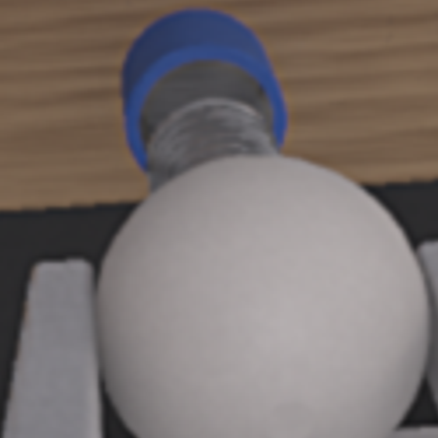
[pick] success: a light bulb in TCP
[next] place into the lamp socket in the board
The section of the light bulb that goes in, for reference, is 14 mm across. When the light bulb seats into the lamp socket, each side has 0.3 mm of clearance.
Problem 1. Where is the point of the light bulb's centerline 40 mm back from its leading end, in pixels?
(278, 382)
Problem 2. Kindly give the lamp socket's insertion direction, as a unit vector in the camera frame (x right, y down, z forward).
[-0.05, -0.32, 0.95]
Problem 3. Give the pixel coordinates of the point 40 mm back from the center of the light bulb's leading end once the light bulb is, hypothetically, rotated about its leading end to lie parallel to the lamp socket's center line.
(251, 328)
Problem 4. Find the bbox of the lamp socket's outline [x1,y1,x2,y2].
[139, 59, 273, 186]
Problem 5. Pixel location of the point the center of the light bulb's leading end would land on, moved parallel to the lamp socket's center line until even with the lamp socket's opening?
(204, 131)
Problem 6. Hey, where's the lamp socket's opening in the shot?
(206, 123)
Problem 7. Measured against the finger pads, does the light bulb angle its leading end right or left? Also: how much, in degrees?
left, 3°
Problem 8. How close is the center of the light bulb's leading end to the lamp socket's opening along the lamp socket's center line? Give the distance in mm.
7.5 mm
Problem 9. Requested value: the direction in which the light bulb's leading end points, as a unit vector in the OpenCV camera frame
[-0.11, -0.44, 0.89]
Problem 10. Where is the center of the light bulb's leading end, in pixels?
(210, 155)
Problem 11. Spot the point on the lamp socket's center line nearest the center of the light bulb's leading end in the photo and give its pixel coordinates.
(212, 147)
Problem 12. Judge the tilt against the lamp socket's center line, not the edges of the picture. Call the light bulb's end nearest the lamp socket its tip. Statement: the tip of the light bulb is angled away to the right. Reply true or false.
false
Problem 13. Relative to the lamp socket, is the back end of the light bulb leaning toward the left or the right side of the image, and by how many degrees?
Toward the right side, 2 degrees
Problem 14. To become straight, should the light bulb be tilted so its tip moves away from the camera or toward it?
It should be tilted so its tip moves away from the camera.
